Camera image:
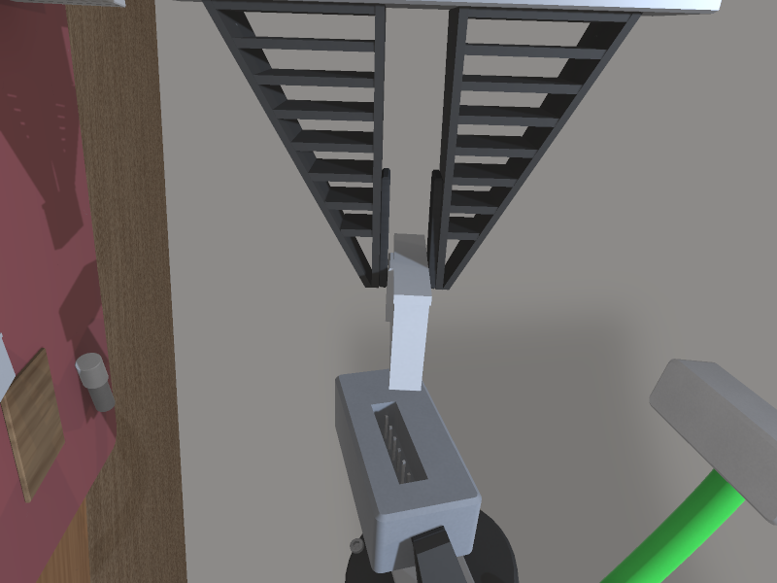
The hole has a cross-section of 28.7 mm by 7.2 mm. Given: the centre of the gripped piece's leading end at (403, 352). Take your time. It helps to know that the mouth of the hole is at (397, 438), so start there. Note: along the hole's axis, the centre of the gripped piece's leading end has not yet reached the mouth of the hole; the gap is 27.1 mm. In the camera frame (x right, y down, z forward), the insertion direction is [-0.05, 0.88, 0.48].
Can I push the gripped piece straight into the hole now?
Not yet. Twist the gripped piece 16° anticlockwise, as seen from its rear end. Then slide it straight in.
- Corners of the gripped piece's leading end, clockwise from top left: (390, 319), (416, 320), (420, 391), (388, 390)
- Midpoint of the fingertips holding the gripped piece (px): (406, 280)
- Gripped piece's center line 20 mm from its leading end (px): (409, 276)
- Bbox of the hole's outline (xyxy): [370, 401, 428, 484]
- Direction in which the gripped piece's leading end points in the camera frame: [-0.05, 0.87, 0.48]
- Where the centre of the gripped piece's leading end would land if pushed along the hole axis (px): (397, 438)
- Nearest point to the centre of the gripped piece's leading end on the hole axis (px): (403, 352)
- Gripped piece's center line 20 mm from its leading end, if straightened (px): (409, 276)
